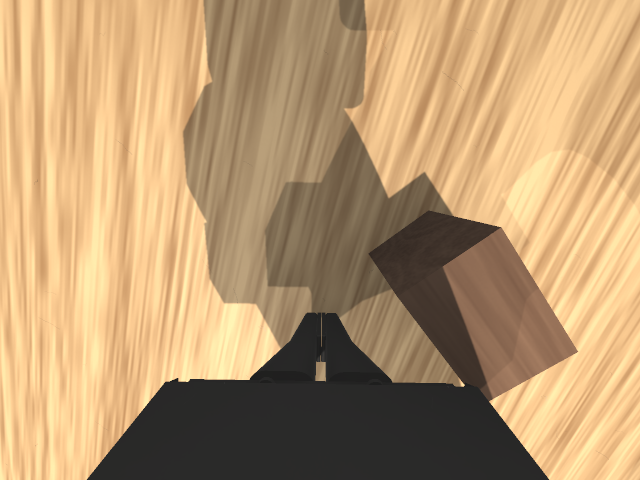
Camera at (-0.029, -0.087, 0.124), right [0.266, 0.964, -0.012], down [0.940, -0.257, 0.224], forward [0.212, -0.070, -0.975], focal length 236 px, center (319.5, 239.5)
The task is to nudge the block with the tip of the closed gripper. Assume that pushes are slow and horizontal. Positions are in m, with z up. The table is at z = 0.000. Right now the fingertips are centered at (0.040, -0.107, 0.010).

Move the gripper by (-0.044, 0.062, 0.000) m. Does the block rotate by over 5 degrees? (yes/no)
yes

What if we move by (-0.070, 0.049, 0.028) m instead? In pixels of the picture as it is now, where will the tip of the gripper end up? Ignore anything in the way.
(404, 162)

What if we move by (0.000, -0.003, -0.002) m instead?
(316, 323)

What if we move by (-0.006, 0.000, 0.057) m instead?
(315, 416)

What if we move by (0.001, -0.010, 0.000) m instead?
(303, 329)

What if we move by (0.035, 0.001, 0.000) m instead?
(338, 377)
